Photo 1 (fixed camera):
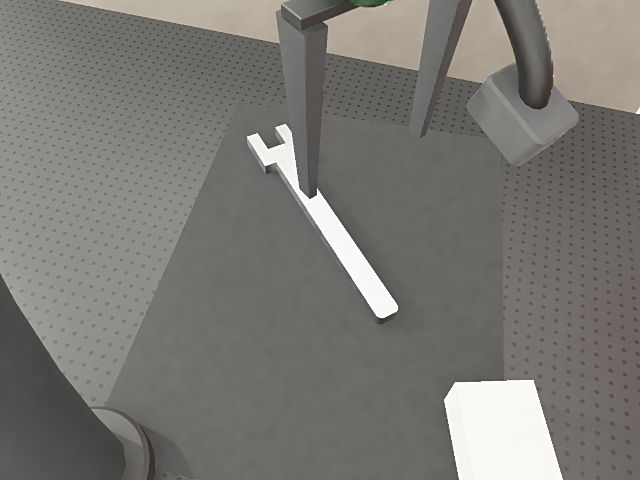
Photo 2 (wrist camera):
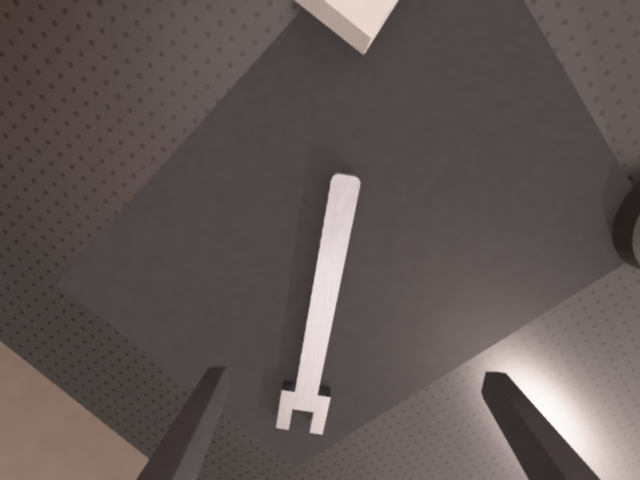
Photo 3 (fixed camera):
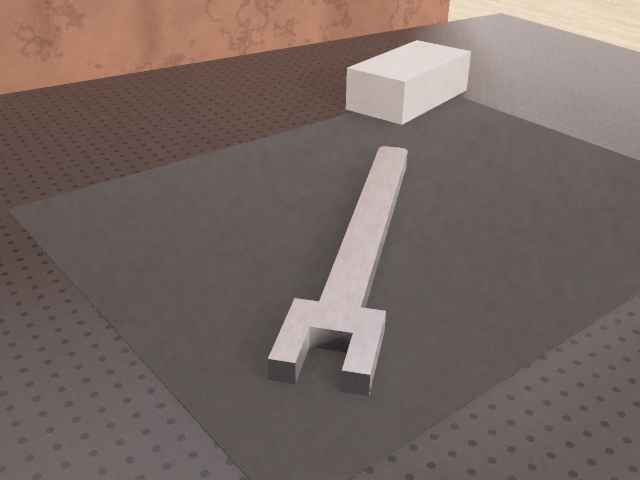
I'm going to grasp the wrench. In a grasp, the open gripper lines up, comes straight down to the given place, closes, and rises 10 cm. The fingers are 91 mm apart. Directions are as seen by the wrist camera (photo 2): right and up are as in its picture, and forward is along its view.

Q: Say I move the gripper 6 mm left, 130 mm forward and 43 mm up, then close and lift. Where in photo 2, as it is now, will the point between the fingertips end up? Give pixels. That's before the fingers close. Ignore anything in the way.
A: (327, 248)

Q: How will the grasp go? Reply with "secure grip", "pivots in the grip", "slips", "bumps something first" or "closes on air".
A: pivots in the grip
